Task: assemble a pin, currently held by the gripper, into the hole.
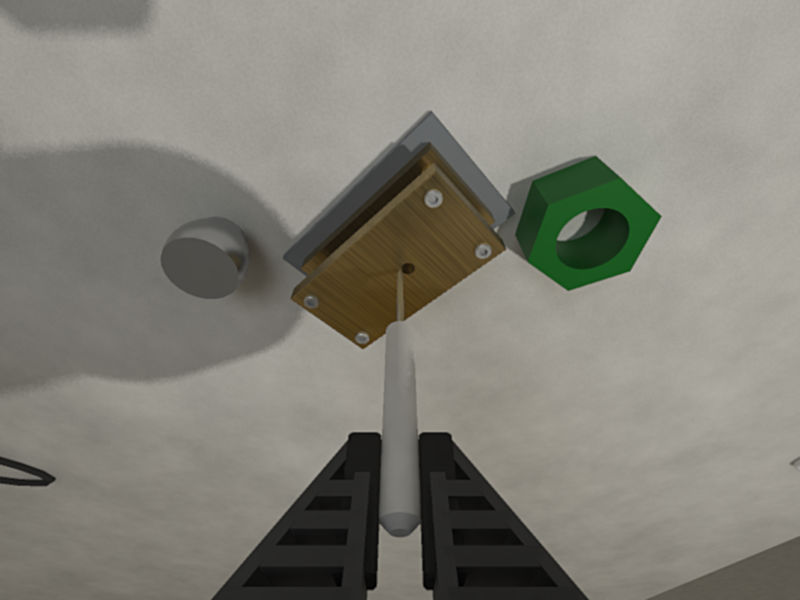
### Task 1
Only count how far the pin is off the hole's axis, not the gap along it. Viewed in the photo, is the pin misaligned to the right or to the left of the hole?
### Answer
Left
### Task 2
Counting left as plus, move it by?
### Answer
-2.7 mm
